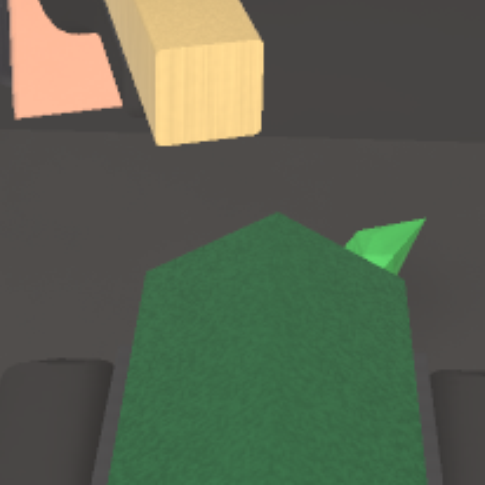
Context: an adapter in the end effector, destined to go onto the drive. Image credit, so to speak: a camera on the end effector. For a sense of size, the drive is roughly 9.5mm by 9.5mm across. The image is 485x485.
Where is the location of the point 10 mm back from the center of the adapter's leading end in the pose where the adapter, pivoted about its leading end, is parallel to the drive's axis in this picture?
[318, 446]
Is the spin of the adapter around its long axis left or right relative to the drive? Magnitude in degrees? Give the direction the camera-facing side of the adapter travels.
0°
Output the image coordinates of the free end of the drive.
[209, 93]
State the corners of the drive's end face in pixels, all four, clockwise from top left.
[155, 50], [264, 38], [261, 133], [155, 147]
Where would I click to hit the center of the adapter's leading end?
[273, 334]
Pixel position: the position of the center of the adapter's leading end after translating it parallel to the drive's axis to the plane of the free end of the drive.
[177, 98]
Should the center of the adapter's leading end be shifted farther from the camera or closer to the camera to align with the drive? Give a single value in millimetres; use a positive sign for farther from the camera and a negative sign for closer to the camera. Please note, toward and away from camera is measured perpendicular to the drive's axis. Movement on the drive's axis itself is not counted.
+0.9
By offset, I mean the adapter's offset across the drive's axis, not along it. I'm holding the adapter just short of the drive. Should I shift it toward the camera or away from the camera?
I should shift it away from the camera.
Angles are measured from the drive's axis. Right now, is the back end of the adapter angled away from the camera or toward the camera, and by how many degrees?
Toward the camera, 7 degrees
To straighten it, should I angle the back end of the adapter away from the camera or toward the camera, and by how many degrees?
Away from the camera, 7 degrees
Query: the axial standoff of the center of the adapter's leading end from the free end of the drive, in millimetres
30.9
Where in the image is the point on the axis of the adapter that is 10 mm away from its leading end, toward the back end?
[269, 447]
